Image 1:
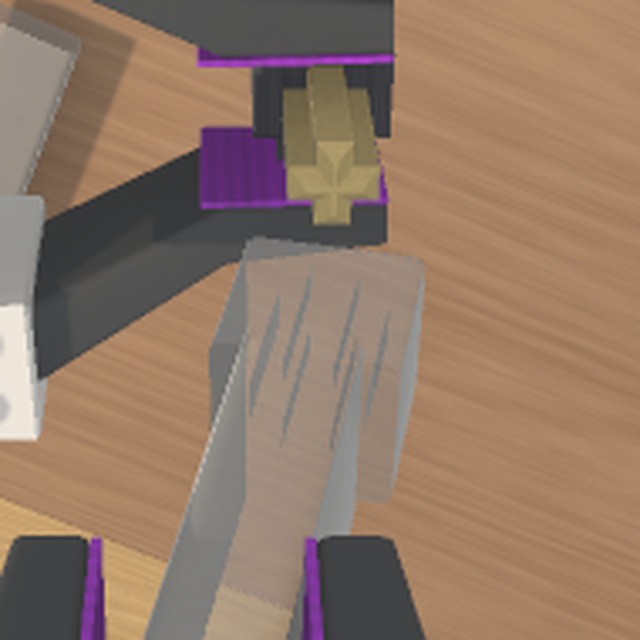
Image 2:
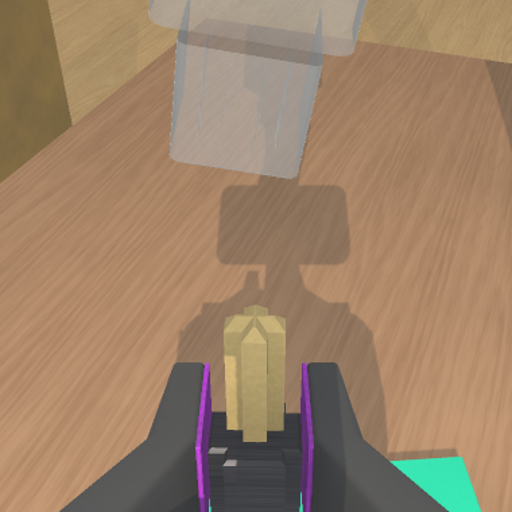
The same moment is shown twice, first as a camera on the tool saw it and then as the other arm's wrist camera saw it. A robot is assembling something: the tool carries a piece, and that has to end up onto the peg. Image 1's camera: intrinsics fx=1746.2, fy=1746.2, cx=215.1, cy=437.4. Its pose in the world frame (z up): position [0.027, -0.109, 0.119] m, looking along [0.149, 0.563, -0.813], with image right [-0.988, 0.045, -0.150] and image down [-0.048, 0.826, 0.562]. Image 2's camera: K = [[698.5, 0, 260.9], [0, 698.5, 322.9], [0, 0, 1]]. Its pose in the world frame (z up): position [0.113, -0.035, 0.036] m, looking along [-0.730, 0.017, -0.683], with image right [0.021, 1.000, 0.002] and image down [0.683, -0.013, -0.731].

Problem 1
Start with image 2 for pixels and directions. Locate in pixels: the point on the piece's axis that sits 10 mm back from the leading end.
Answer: [249, 54]
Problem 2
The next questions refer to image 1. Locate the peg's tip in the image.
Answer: [334, 191]
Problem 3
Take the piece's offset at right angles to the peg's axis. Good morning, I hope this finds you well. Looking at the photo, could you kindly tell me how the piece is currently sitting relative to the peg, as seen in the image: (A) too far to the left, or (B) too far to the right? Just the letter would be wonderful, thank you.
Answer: A
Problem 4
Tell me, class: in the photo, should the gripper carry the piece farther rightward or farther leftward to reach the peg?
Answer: It should carry it farther rightward.
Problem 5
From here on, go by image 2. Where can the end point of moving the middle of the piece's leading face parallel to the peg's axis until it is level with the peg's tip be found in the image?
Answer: [241, 322]
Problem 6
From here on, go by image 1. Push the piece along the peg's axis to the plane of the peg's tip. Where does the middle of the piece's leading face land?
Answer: [318, 173]
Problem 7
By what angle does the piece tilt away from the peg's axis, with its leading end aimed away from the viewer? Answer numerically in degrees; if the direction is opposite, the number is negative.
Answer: -7
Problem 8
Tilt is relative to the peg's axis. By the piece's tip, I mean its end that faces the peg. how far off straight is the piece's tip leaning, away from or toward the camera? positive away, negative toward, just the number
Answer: -7°
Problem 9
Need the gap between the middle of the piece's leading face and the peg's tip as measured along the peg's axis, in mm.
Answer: 26.4 mm
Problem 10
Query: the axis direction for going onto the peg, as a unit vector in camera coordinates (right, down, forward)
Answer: [0.00, -0.56, 0.83]
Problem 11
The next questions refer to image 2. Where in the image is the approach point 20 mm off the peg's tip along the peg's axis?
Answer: [254, 182]
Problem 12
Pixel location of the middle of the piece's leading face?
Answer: [237, 135]
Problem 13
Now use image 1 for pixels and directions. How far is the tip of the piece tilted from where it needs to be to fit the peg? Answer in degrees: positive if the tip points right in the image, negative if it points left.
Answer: +14°
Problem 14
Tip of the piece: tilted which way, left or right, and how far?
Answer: 14° to the right
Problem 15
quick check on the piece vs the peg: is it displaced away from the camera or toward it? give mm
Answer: toward the camera, 2.1 mm
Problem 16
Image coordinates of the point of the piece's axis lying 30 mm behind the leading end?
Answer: [257, 584]
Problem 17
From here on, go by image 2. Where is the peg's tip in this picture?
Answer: [254, 315]
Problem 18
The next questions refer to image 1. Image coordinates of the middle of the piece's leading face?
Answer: [333, 315]
